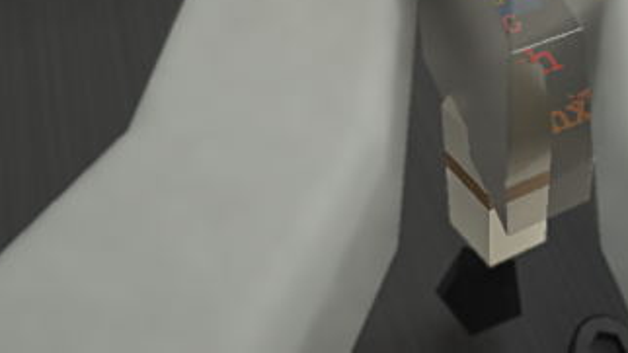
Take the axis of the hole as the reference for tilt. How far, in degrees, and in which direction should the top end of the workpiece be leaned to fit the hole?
7° to the right
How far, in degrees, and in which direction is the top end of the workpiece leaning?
7° to the left
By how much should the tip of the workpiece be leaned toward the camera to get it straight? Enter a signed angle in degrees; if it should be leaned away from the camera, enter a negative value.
5°
